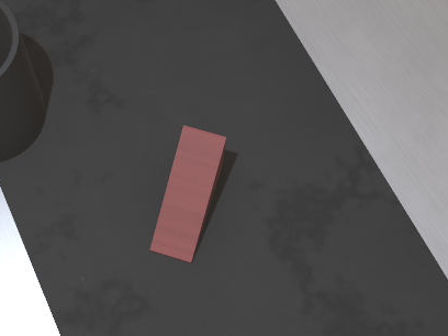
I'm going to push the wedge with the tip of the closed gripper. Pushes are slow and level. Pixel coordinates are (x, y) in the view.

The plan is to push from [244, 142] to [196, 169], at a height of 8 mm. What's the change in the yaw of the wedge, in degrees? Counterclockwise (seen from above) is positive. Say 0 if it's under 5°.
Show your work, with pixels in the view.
In the view, it goes mostly left.
The center of mass is at [192, 185]. Projected to the push's height, it's at [191, 189].
The push's line passes above the center of mass.
Pushing left, above the center of mass, turns it counterclockwise.
Answer: 10
